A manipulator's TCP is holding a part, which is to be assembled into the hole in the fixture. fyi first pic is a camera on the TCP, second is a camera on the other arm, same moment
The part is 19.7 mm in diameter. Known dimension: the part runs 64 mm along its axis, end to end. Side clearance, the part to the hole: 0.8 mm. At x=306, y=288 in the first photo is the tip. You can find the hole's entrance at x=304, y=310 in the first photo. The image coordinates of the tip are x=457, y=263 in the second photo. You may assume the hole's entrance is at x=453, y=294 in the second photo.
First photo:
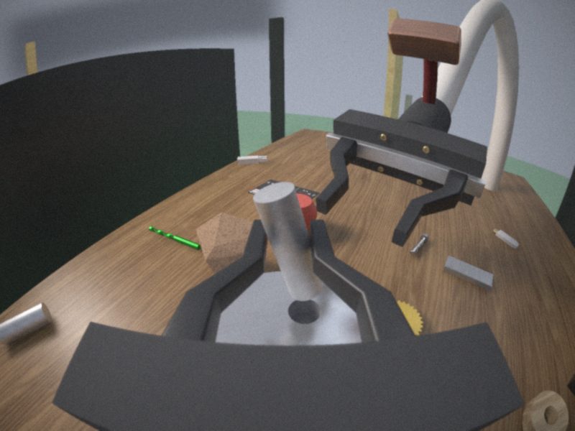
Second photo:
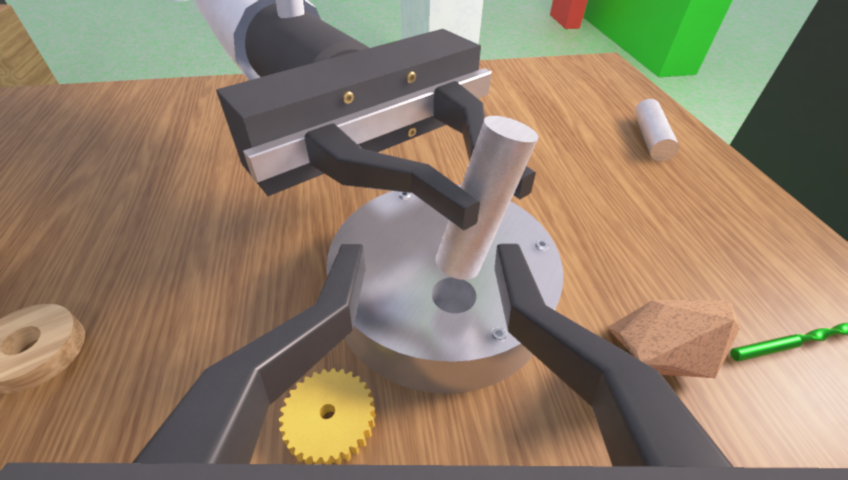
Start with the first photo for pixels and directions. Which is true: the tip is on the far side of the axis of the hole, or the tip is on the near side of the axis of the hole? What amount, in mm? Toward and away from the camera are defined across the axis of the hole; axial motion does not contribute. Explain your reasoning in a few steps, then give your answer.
The first photo: tip at x=306, y=288, hole at x=304, y=310
The second photo: tip at x=457, y=263, hole at x=453, y=294
Let g be the gap along the axis, d the offset away from the first photo's camera, and s the offset to the right in the first photo
s ≈ 0.0 mm
In the first photo it looks 13.4 mm out along the axis: 0.62 g + 0.79 d = 13.4
In the second photo it looks 13.4 mm out along the axis: 0.61 g - 0.6 d - 0.51 s = 13.4
Solving: g = 21.8 mm, d = -0.2 mm
So: 0.2 mm to the near side
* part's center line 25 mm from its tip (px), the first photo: x=295, y=256
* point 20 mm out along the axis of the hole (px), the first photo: x=305, y=290
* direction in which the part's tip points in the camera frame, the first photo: [0.28, 0.83, 0.48]
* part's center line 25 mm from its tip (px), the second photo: x=475, y=217
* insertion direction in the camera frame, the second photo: [-0.02, 0.70, 0.71]
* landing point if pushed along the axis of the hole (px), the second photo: x=453, y=294
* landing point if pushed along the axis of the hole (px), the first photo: x=304, y=310
